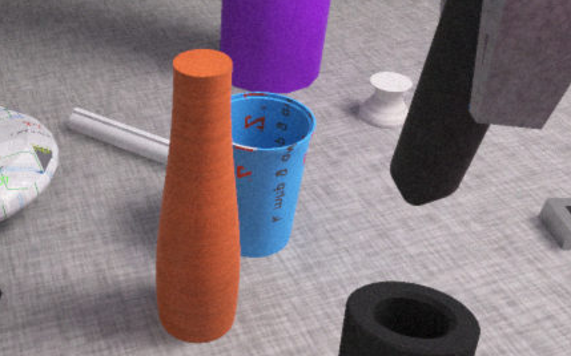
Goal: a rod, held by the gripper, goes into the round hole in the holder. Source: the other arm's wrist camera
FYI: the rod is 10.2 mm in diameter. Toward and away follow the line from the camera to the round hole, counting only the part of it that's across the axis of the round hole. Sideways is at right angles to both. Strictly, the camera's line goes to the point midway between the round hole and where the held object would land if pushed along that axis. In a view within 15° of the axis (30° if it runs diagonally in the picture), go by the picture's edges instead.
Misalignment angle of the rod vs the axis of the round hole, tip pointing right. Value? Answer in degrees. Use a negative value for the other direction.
-8
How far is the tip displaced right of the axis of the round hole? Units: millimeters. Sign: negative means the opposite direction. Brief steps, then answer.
Tip at (415, 195), round hole at (411, 313)
Gap along the axis ≈ 20.8 mm
Pushed straight in, it lands at (394, 306)
Its miss has a component of 17.9 px left
Scale that way ≈ 6.37 px/mm
Offset = 17.9 / 6.37 = 2.8 mm
So: -2.8
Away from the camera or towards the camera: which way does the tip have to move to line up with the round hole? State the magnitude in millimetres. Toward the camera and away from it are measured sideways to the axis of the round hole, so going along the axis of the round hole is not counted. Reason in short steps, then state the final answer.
Tip at (415, 195), round hole at (411, 313)
Gap along the axis ≈ 20.8 mm
Pushed straight in, it lands at (394, 306)
Its miss has a component of 3.0 px away from the camera
Scale that way ≈ 3.09 px/mm
Offset = 3.0 / 3.09 = 1.0 mm
So: towards, 1.0 mm
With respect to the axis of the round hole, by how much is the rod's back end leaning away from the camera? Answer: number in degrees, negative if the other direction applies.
-30
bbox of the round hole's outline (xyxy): [373, 293, 451, 334]
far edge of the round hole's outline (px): (414, 294)
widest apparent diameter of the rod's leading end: 27 px
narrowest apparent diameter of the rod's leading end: 20 px
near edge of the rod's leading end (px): (412, 205)
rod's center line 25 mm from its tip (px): (463, 80)
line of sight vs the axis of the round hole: 58 degrees
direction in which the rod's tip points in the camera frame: [0.09, 0.57, 0.82]
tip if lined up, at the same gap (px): (433, 201)
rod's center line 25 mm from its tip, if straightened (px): (445, 34)
